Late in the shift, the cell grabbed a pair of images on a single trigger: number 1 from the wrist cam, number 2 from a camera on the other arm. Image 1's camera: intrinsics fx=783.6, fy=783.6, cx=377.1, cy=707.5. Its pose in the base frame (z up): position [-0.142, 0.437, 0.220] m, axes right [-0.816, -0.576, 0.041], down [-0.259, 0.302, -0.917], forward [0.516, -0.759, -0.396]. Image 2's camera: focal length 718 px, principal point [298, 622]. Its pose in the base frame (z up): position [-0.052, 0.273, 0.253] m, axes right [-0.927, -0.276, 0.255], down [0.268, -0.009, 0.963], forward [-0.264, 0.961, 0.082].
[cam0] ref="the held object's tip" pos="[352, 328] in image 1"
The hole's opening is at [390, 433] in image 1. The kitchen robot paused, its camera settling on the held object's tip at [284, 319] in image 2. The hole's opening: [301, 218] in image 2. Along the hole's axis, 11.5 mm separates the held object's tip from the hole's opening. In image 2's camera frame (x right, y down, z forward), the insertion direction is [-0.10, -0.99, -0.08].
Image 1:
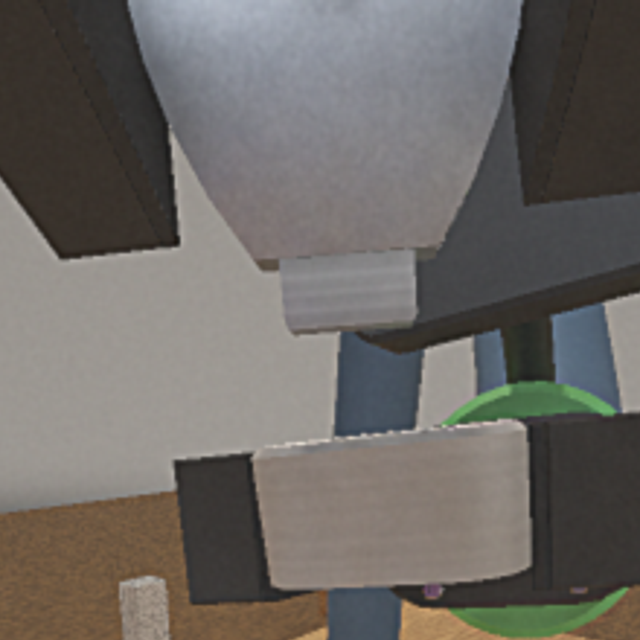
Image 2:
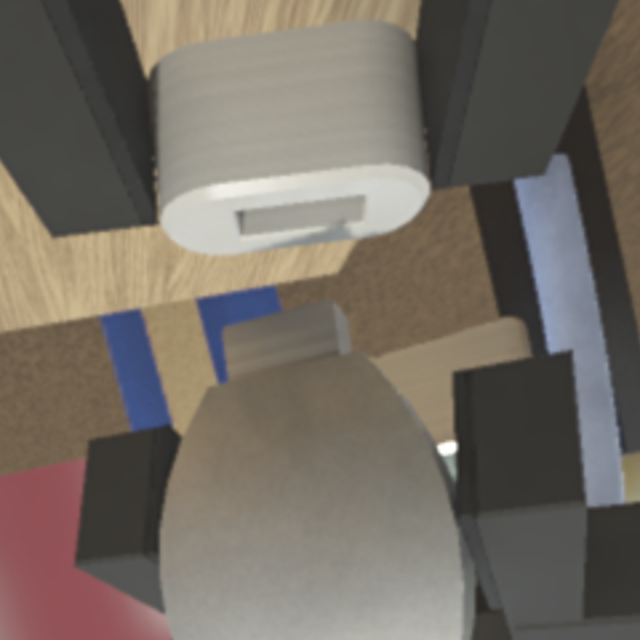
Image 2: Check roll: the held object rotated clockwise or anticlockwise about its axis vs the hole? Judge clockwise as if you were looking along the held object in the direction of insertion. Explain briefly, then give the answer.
Across its tip, its midline runs from [234, 333] to [336, 305]
Matched to the hole, that would run from [229, 328] to [339, 311]
So it's rolled about 17° anticlockwise
Answer: Anticlockwise

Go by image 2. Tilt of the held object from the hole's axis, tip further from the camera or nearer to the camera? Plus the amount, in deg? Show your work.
If it were straight, the held object would be seen about 72° from end-on
It's seen about 71° from end-on
Its tail end leans 72 - 71 = 1° nearer to the camera, so its tip points further from the camera
Answer: Further, 1 degree
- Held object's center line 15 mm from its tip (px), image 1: [340, 171]
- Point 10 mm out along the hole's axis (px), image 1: [381, 339]
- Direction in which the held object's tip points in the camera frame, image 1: [0.07, 0.94, 0.34]
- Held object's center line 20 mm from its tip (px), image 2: [305, 482]
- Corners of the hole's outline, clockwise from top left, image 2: [234, 212], [366, 195], [363, 224], [241, 239]
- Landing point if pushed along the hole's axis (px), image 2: [274, 222]
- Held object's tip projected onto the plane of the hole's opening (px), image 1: [363, 436]

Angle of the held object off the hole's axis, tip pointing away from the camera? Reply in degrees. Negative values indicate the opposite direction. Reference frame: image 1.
0

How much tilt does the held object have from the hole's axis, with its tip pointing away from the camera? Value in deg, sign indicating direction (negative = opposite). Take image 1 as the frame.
0
